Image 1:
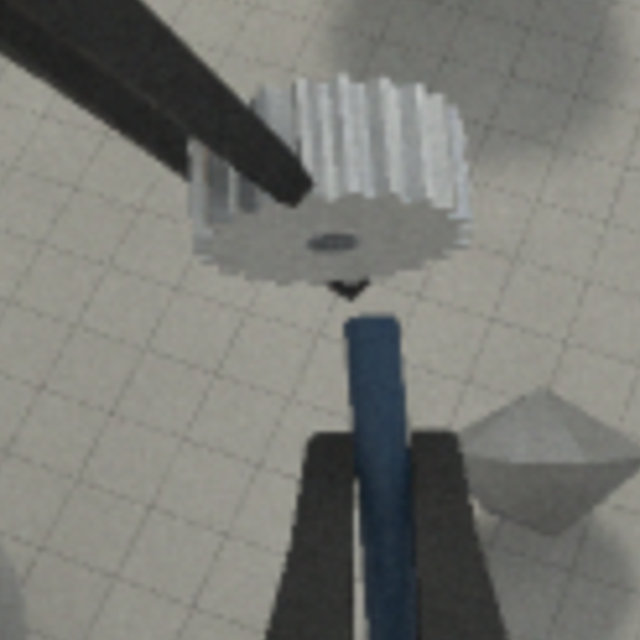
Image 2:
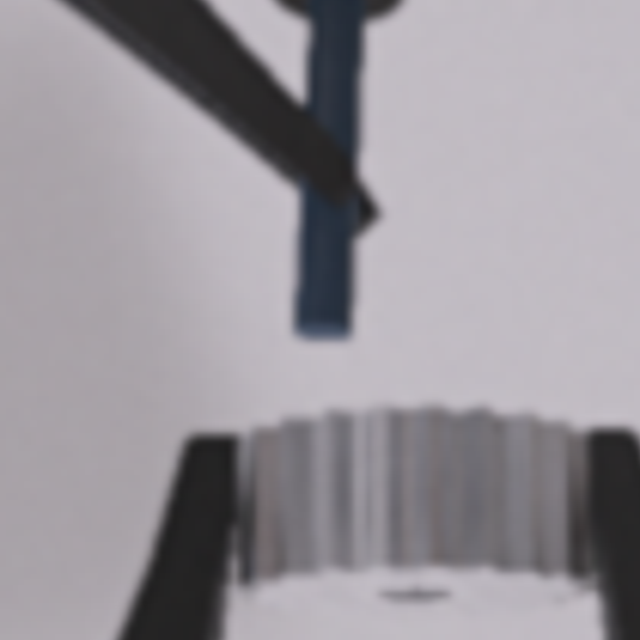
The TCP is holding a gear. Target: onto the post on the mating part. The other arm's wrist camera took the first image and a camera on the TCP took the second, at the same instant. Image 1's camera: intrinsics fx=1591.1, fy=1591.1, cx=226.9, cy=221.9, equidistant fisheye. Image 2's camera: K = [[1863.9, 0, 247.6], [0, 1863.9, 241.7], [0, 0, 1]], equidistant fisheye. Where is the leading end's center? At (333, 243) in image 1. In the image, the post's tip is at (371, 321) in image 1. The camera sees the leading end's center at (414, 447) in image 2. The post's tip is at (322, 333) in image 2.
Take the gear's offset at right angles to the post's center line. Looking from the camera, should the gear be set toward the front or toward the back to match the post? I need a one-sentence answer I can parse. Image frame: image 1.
It should be set toward the front.
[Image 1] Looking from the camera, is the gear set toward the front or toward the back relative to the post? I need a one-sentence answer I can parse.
It is set toward the back.
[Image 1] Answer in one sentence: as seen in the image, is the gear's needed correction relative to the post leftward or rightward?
Its needed correction is rightward.
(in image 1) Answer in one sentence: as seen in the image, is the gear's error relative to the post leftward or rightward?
Its error is leftward.
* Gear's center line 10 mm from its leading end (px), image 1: (327, 157)
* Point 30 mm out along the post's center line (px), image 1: (347, 47)
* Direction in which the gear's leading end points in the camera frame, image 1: [0.05, 0.94, -0.34]
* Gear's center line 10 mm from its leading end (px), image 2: (414, 562)
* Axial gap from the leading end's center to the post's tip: 11.2 mm
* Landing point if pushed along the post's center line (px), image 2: (418, 321)
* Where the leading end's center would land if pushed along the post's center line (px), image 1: (341, 344)
